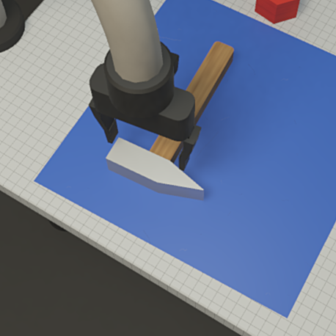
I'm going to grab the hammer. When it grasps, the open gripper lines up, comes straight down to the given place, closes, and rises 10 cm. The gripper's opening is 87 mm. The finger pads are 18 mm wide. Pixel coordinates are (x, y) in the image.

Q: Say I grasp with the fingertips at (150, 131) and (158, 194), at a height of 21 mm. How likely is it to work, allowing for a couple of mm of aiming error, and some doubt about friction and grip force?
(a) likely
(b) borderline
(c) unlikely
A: b
